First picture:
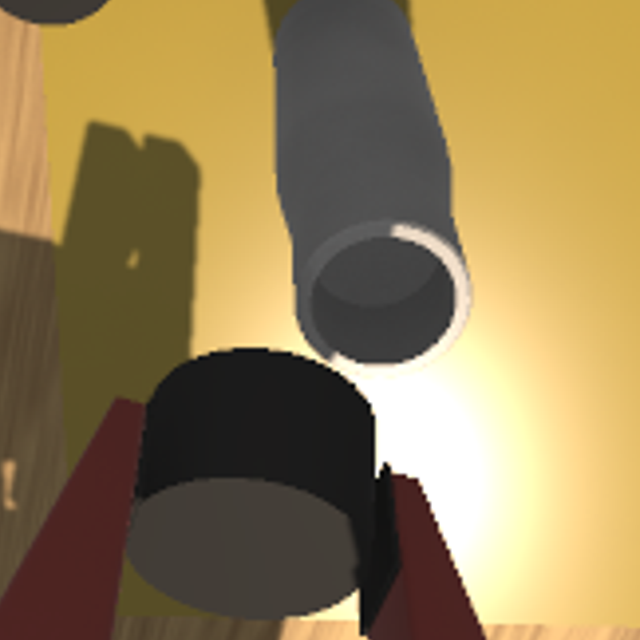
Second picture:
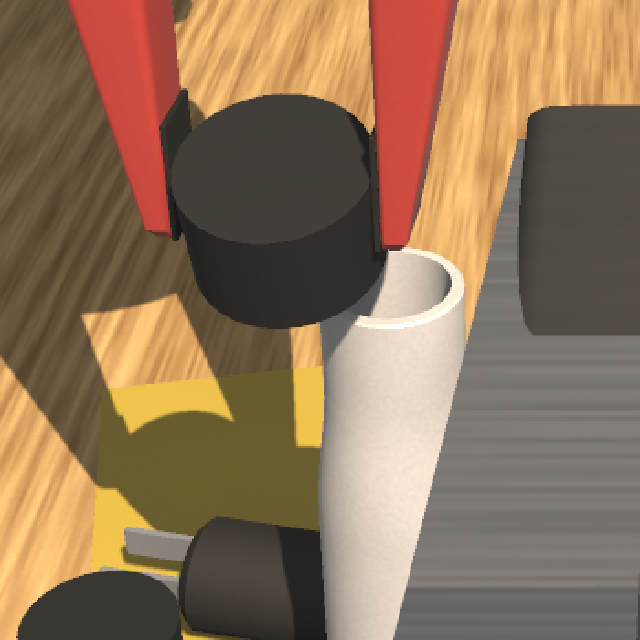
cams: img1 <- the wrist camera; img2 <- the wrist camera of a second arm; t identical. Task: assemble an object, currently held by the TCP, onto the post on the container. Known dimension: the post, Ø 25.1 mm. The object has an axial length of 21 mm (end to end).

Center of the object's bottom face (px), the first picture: [262, 424]
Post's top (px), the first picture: [383, 303]
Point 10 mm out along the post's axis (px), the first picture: [389, 338]
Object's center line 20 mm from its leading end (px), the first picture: [247, 547]
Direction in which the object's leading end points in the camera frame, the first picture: [0.10, -0.76, 0.65]
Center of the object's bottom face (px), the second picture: [291, 253]
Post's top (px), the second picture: [391, 284]
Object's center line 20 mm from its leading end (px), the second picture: [274, 170]
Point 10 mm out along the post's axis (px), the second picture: [389, 235]
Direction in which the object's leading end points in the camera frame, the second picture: [-0.02, 0.70, 0.71]
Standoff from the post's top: 1.52 cm
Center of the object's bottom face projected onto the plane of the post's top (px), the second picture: [296, 330]
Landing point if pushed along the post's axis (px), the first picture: [262, 367]
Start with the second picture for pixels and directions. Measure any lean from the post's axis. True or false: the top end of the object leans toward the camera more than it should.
True
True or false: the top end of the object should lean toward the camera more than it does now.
False
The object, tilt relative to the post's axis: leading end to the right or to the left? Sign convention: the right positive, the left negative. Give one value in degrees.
4
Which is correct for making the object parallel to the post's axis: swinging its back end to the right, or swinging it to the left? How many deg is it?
Right, 4°
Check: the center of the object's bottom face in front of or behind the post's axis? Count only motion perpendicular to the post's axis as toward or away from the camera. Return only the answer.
In front
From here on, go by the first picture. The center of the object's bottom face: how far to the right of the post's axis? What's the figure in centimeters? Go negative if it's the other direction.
-1.78
